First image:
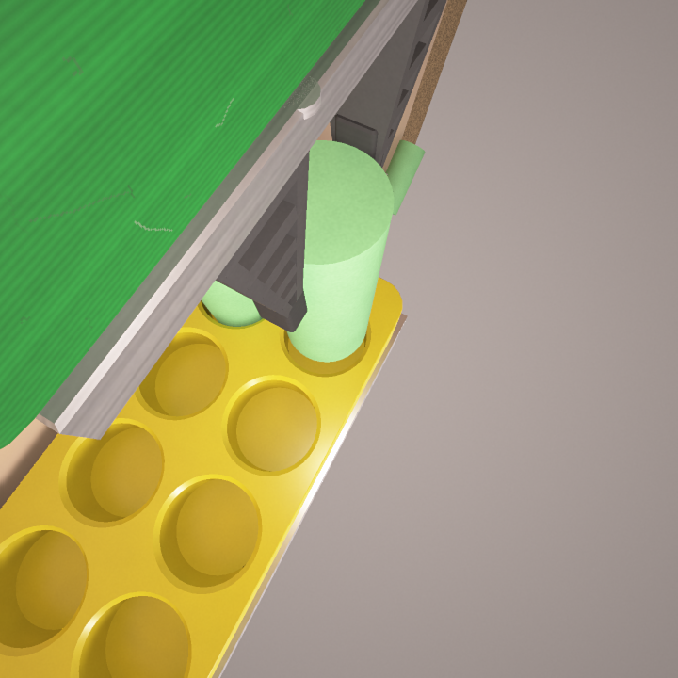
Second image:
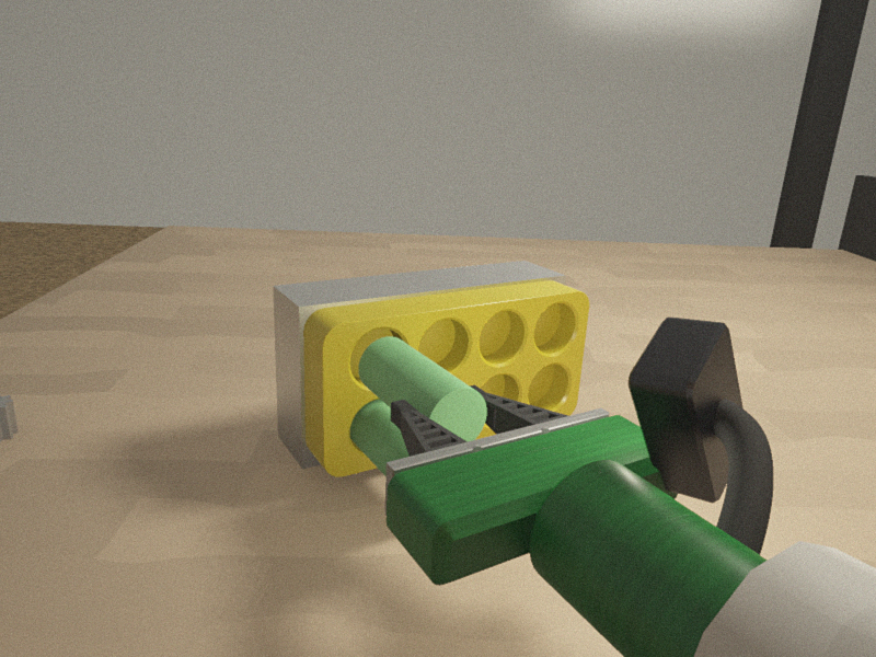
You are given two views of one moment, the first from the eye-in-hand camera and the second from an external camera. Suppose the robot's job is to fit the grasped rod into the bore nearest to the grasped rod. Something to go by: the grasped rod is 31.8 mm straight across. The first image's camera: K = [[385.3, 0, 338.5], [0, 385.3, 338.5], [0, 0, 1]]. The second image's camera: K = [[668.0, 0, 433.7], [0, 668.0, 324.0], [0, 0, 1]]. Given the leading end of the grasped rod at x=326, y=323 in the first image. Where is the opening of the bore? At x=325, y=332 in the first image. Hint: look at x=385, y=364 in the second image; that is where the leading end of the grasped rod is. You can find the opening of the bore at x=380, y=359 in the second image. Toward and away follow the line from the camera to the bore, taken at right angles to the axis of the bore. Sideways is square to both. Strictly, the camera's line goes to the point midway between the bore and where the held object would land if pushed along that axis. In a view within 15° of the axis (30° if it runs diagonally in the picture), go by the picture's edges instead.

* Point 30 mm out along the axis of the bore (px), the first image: x=323, y=302
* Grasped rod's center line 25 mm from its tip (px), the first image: x=325, y=296
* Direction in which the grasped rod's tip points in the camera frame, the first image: [-0.01, 0.32, 0.95]
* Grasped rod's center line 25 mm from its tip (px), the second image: x=407, y=381
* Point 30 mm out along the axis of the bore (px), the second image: x=405, y=379
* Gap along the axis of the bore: 8 mm
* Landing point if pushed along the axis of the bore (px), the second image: x=378, y=359
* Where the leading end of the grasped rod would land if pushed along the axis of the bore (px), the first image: x=327, y=330

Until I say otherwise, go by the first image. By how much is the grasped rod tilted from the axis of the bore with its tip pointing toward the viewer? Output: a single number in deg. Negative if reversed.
0

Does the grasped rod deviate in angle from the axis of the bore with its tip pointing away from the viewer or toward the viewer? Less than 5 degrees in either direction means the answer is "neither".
neither
